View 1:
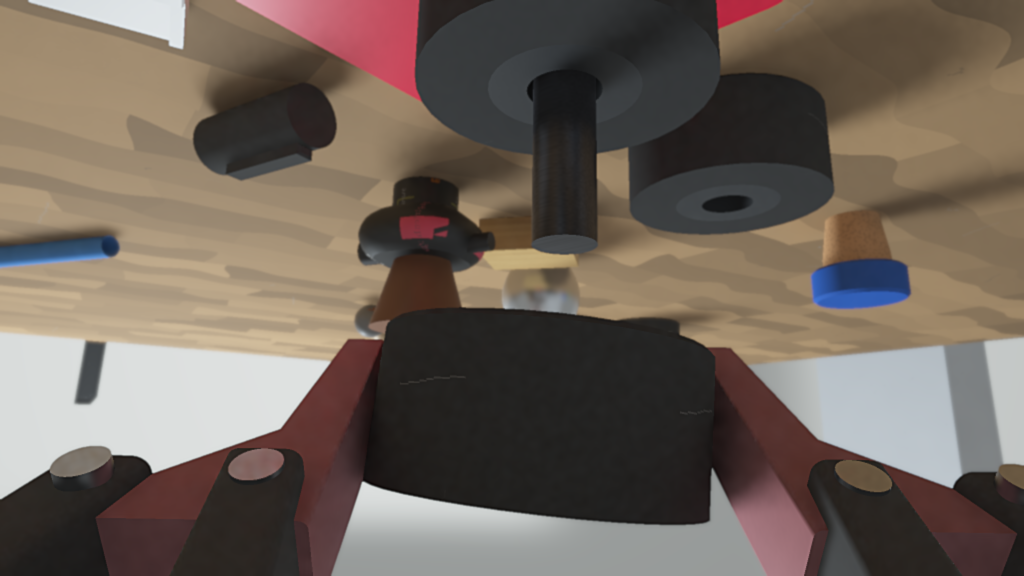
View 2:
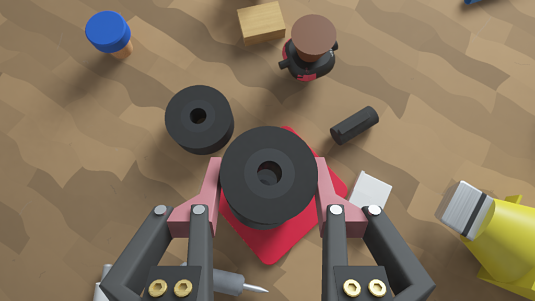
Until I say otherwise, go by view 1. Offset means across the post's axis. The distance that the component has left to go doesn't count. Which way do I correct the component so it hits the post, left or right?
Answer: right
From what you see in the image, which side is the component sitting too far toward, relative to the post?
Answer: The left
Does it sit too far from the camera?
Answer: Yes.
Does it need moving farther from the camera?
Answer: No.
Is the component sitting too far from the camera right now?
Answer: Yes
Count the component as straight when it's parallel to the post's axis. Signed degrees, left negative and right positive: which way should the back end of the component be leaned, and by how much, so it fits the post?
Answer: +5°
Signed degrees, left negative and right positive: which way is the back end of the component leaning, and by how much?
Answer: -5°
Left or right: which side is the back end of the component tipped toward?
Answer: Left
